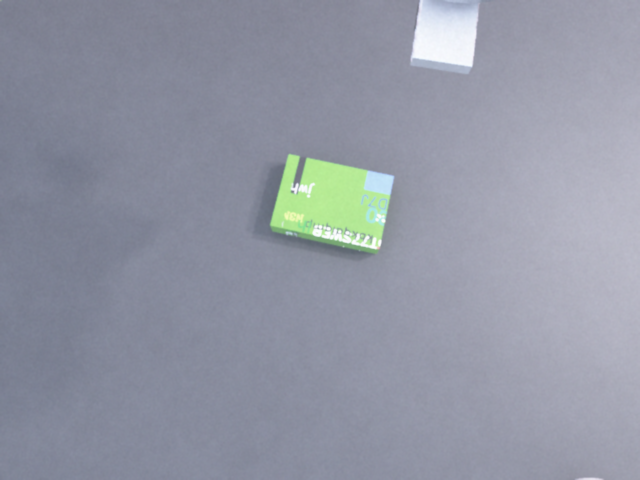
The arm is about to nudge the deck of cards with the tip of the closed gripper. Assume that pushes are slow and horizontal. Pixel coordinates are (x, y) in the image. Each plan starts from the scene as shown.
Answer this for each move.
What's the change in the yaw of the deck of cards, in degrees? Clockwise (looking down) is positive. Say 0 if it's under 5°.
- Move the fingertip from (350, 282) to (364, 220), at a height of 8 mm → -31
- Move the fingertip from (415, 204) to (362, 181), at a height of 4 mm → -16
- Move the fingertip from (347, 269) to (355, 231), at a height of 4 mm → -22
